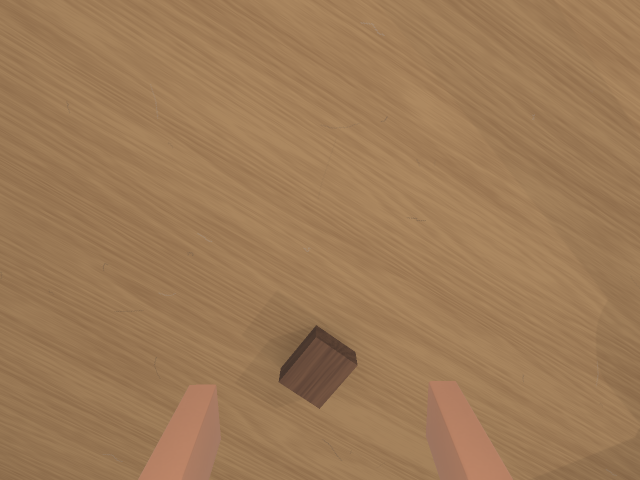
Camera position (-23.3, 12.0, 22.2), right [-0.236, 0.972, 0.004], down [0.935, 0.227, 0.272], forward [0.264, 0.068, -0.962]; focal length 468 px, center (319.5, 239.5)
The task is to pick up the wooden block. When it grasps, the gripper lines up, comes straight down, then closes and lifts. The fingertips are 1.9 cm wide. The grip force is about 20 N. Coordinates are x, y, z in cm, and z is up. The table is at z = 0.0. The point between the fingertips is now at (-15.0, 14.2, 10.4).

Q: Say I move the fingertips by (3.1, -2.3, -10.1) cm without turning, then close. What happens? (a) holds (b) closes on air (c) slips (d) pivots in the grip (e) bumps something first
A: e
